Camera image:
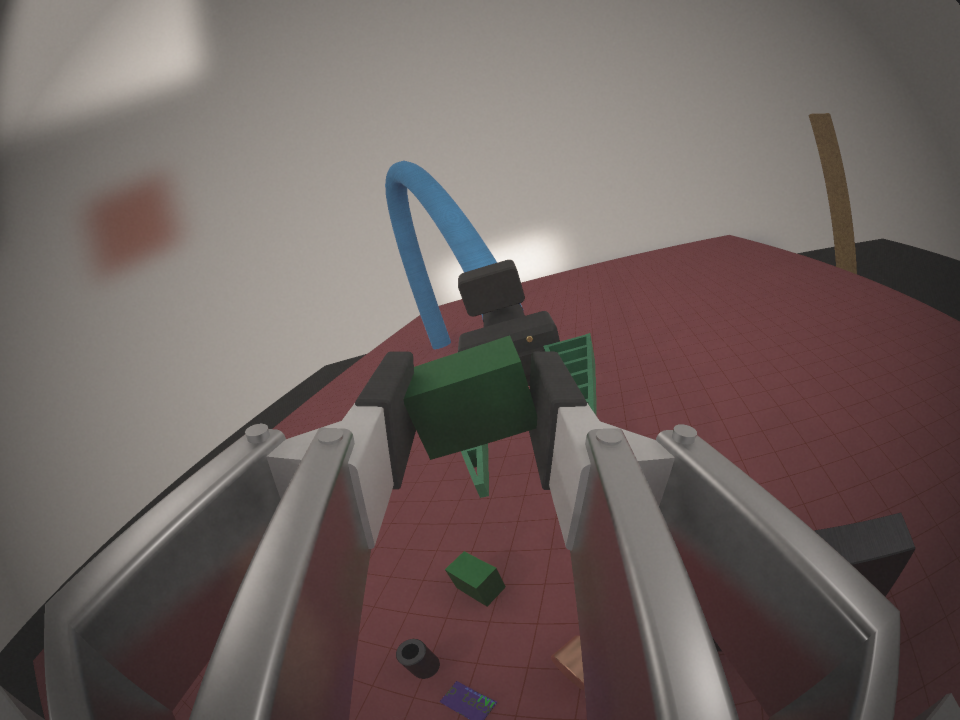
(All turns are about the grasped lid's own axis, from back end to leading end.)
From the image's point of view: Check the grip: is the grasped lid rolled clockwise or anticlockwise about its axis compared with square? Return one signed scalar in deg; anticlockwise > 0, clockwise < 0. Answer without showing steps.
18
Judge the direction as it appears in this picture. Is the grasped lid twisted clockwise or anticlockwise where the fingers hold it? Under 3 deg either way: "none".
Anticlockwise
